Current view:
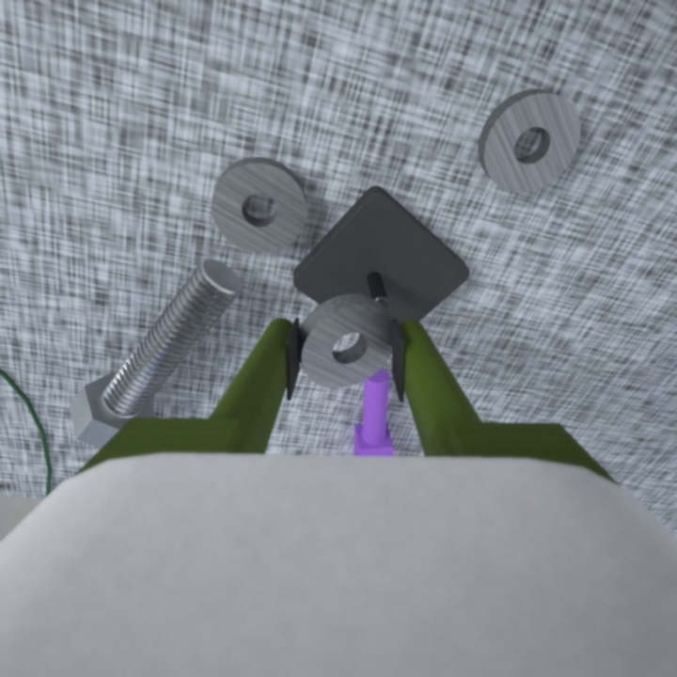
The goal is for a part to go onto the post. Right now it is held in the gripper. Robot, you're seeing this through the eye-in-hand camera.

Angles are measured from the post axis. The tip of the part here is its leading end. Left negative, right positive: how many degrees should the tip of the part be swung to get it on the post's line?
15.0°
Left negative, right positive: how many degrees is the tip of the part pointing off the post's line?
-15.0°
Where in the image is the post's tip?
[381, 304]
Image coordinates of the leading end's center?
[342, 336]
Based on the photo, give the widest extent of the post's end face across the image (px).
13
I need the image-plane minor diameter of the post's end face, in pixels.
10
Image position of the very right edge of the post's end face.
[387, 302]
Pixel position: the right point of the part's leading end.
[387, 318]
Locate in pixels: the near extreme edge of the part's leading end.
[333, 297]
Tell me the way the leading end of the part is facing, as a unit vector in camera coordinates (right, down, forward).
[-0.35, -0.56, 0.75]
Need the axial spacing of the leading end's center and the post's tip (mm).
17.9
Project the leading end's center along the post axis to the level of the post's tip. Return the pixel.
[338, 309]
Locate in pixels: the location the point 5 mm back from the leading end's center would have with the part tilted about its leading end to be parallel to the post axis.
[343, 344]
